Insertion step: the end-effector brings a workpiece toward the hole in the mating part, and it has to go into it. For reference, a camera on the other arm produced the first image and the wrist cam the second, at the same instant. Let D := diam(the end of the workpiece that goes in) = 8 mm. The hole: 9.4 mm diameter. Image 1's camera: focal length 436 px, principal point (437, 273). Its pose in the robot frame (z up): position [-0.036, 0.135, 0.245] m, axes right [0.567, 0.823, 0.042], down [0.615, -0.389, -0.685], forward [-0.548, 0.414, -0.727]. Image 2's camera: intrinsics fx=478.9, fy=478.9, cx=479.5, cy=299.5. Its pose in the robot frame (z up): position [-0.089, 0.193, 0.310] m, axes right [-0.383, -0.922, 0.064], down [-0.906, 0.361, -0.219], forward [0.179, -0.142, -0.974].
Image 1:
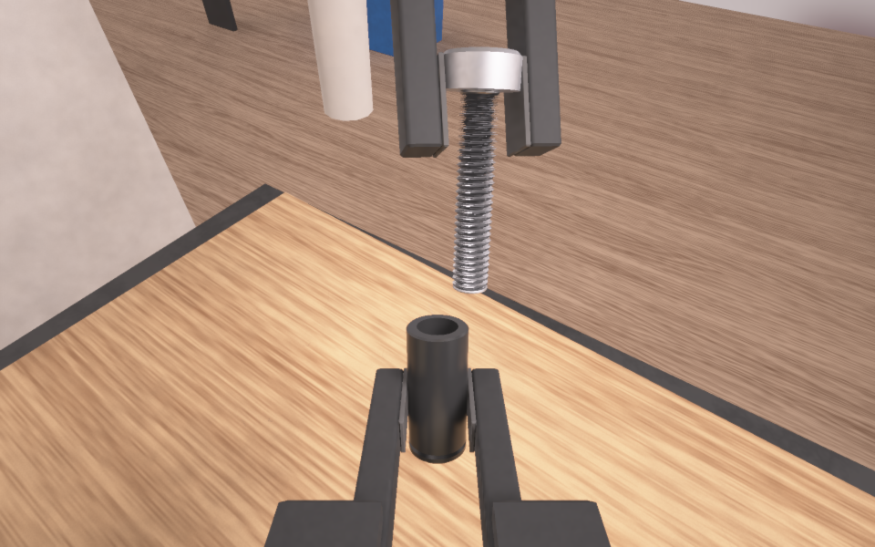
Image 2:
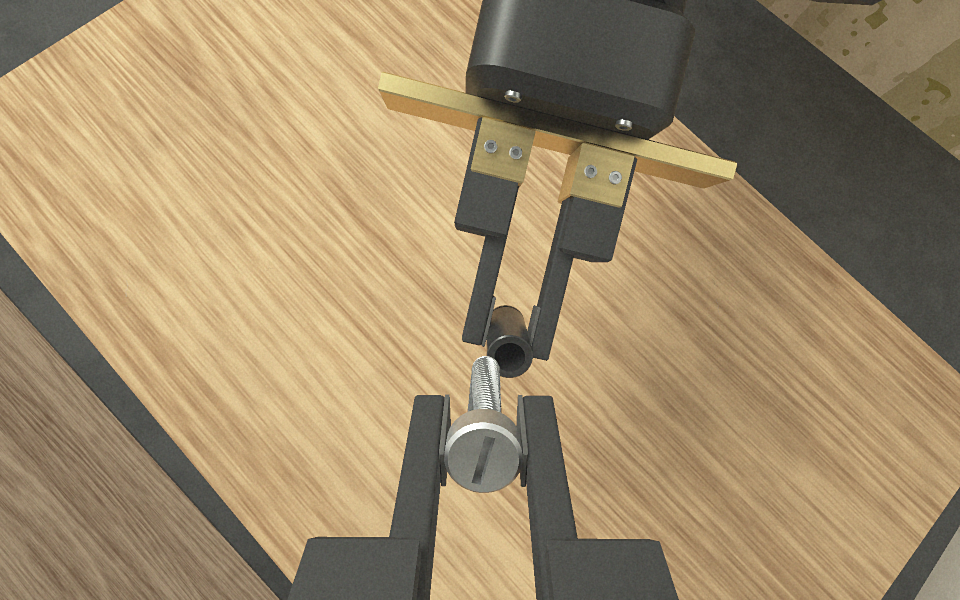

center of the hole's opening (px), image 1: (437, 326)
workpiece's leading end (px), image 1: (469, 287)
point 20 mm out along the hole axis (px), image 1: (437, 239)
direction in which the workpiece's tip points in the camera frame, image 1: [-0.02, 0.94, 0.34]
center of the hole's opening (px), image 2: (509, 357)
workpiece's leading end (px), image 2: (485, 368)
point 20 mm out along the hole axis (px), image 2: (513, 387)
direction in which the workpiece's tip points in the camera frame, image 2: [0.02, -0.24, 0.97]
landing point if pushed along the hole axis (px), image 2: (485, 356)
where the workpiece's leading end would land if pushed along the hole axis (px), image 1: (468, 323)

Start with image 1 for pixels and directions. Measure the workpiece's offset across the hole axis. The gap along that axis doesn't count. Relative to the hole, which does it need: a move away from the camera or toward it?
toward

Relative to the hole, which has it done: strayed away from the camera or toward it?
away

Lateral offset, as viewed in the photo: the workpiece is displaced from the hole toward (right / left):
Right

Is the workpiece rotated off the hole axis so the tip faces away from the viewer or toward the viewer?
away
